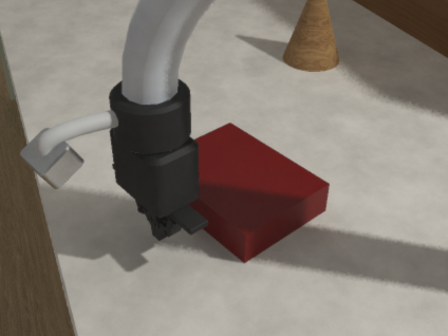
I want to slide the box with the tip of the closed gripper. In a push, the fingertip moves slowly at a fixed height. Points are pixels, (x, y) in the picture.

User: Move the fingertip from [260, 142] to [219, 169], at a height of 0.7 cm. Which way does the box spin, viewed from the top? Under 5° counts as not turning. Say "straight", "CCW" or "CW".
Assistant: CCW
